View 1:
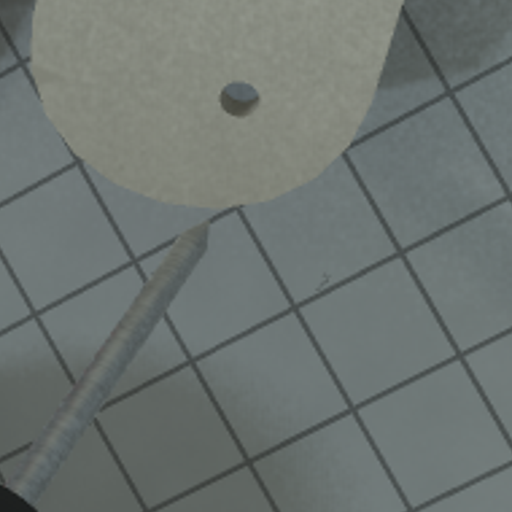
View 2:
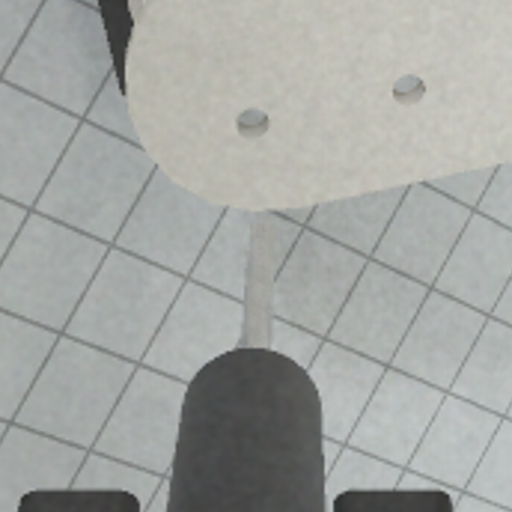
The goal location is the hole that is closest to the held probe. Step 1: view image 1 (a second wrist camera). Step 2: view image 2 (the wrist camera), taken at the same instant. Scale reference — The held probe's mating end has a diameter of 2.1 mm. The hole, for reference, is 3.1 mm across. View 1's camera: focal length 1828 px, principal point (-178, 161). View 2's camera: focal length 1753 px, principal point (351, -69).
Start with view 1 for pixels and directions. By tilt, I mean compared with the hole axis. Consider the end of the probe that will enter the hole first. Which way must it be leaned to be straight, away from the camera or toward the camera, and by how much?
Away from the camera, 2°
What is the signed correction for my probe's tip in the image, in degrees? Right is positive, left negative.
-12°
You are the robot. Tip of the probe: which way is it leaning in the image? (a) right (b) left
a
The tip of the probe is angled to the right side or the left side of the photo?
It is angled to the right side.
